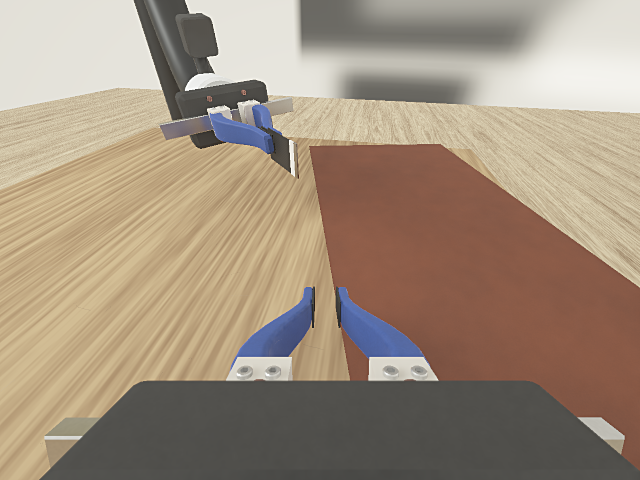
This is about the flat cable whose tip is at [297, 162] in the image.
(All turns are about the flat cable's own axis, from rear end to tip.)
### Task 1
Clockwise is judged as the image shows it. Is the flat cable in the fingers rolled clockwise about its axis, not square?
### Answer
Yes
